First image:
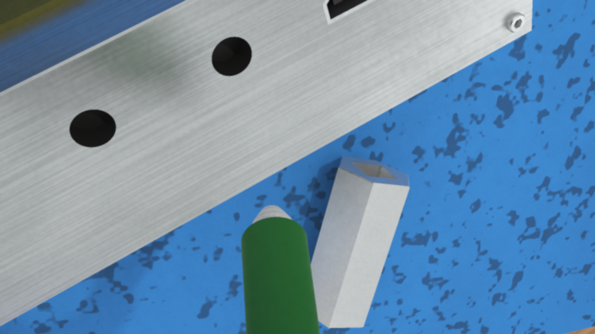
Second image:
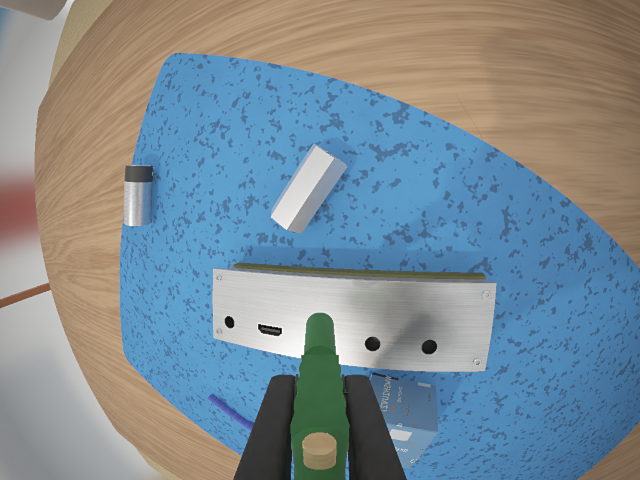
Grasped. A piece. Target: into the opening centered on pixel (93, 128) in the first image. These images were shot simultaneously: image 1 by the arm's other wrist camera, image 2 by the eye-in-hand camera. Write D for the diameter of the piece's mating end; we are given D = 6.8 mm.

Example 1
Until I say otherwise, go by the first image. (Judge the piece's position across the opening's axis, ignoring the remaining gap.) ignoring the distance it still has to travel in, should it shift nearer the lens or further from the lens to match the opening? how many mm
nearer the lens, 14.2 mm
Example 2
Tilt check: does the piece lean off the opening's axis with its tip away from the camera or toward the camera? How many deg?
5° away
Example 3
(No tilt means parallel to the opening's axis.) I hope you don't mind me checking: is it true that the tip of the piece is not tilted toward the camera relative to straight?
Yes
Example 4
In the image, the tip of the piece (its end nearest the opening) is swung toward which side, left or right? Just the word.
right
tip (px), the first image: [271, 213]
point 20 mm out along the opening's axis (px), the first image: [114, 198]
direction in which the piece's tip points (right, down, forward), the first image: [-0.10, -0.61, 0.79]
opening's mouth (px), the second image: [372, 344]
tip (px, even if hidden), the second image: [319, 319]
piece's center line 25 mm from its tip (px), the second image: [319, 346]
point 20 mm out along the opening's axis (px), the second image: [366, 359]
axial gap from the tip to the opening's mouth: 23.4 mm
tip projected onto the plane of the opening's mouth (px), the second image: [334, 308]
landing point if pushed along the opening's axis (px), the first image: [225, 140]
